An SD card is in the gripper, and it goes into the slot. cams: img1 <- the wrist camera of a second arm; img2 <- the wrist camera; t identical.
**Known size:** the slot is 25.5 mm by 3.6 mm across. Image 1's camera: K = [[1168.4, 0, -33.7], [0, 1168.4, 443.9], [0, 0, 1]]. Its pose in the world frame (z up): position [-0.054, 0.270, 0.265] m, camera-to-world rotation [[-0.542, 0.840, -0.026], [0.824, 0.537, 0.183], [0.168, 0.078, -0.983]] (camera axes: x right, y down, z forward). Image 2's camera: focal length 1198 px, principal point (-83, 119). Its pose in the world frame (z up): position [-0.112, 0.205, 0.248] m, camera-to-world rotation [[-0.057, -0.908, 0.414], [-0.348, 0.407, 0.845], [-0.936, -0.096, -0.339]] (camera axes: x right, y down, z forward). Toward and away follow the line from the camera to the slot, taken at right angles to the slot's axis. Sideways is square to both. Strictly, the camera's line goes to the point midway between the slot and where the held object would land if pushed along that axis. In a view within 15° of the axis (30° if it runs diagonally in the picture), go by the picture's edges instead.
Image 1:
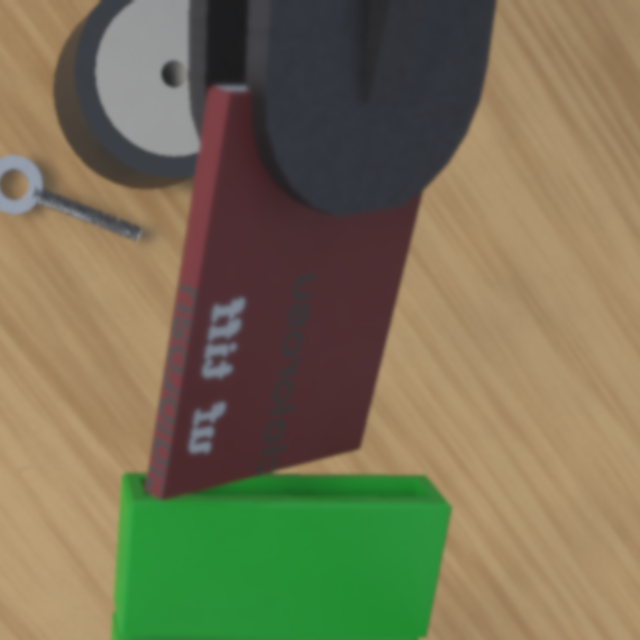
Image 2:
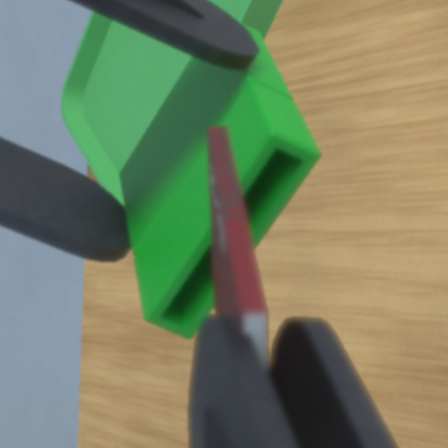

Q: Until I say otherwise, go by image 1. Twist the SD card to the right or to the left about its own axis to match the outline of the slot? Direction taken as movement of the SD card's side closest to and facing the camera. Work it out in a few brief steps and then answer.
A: Across its leading end, its midline runs from (249, 465) to (266, 475)
Matched to the slot, that would run from (255, 465) to (260, 475)
So it's rolled about 33° to the right
Answer: Left

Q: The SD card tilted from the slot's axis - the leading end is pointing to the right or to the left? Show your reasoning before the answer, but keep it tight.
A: Leading end at (257, 470)
20 mm back along its center line: (304, 243)
If it were straight, that would be at (285, 241)
The difference has a component of 19.4 px to the right
At about 13.09 px/mm, that's 19.4 / 13.09 = 1.5 mm
Its back end leans asin(1.5 / 20) = 4° that way, so its leading end points to the left
Answer: Left

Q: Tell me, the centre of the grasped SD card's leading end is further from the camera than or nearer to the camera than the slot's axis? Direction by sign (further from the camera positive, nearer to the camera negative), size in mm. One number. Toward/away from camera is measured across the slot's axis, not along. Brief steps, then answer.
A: Image 1: leading end at (257, 470), slot at (283, 487)
Image 2: leading end at (219, 219), slot at (229, 241)
Let g be the gap along the axis, d the offset away from image 1's camera, and s the offset to the right in image 1
s ≈ -2.3 mm
In image 1 it looks 1.1 mm out along the axis: 0.91 g + 0.42 d = 1.1
In image 2 it looks -2.6 mm out along the axis: 0.54 g + 0.74 d + 0.4 s = -2.6
Solving: g = 3.4 mm, d = -4.8 mm
Answer: -4.8

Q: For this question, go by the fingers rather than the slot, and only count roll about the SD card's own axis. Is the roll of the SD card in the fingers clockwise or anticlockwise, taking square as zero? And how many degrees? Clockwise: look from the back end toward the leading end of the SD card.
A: 9° anticlockwise
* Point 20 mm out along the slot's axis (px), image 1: (310, 271)
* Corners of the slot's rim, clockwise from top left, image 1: (139, 477), (417, 479), (431, 497), (144, 494)
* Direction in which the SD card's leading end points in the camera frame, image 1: [-0.08, 0.90, 0.42]
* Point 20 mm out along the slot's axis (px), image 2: (262, 345)
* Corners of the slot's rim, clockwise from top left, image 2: (276, 147), (304, 160), (186, 328), (160, 316)
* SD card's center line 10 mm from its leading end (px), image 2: (229, 273)
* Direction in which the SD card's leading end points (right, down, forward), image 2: [0.12, -0.48, 0.87]
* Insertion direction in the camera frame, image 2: [0.07, -0.43, 0.90]
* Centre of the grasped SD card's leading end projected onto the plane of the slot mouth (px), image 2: (215, 204)
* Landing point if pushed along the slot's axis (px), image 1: (253, 507)

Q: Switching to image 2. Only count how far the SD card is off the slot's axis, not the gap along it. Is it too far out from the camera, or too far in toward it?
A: Too far in toward the camera, 5.3 mm.

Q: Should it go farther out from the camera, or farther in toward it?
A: Farther out from the camera, 5.3 mm.
